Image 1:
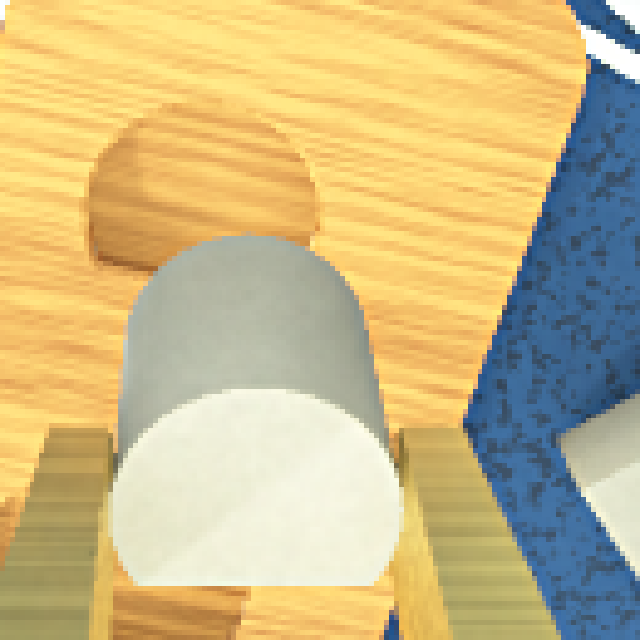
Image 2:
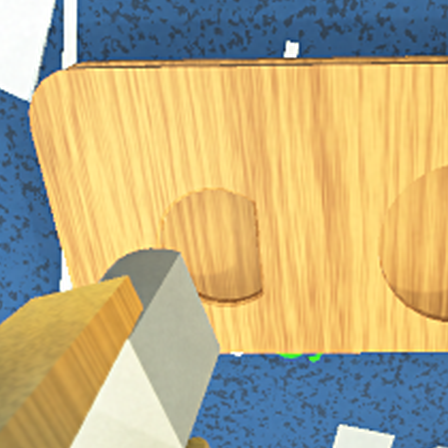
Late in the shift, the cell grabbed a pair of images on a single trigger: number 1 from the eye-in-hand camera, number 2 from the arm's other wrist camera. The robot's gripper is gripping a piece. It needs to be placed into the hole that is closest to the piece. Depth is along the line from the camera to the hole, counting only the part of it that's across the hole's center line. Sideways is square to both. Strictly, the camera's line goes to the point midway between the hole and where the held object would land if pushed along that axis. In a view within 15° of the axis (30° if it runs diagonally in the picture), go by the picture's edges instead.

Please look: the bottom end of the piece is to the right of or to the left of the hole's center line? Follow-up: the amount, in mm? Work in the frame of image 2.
left, 4.6 mm
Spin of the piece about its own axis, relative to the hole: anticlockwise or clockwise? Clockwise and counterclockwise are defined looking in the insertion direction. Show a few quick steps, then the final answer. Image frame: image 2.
Across its leading end, its midline runs from [138, 250] to [191, 365]
Matched to the hole, that would run from [154, 248] to [176, 367]
So it's rolled about 14° anticlockwise
So: anticlockwise
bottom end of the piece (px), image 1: [246, 348]
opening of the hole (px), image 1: [202, 218]
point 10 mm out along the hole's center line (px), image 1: [203, 248]
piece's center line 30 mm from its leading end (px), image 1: [254, 489]
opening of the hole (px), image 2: [219, 250]
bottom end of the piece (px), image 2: [166, 310]
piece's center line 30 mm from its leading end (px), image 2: [122, 391]
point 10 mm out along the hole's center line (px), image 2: [212, 265]
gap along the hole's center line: 42.2 mm
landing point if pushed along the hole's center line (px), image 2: [206, 235]
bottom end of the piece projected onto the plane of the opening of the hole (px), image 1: [237, 206]
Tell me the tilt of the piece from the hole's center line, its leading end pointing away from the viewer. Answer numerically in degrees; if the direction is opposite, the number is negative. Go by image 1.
0
